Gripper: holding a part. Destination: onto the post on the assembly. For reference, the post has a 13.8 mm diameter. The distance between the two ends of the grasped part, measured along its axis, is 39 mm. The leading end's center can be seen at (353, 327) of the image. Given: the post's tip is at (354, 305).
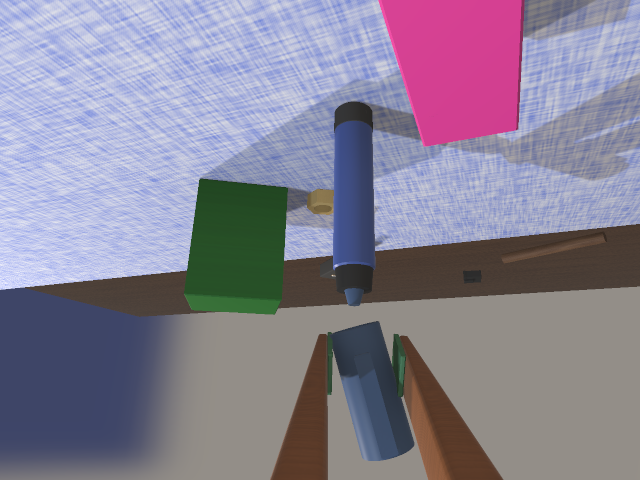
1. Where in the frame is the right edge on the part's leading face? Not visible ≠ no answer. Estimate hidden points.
(379, 320)
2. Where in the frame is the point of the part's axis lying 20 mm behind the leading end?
(370, 388)
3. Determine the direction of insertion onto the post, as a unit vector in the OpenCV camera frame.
[0.02, -0.94, 0.35]
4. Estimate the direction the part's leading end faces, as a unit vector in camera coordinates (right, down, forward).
[-0.26, -0.95, 0.17]
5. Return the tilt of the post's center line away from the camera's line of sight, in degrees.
78
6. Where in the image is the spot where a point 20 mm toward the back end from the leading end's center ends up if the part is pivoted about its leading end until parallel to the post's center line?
(354, 391)
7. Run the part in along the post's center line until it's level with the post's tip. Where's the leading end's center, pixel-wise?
(353, 302)
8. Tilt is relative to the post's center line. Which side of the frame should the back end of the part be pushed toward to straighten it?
Left
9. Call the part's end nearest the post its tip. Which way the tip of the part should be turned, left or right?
It should be turned to the right.
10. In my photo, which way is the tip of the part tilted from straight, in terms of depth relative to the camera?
Toward the camera
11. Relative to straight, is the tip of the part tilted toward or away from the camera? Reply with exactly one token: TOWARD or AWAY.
TOWARD
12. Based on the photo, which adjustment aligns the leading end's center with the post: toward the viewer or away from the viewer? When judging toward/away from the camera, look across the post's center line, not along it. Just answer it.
Away
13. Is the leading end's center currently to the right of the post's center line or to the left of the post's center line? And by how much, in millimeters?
0 mm
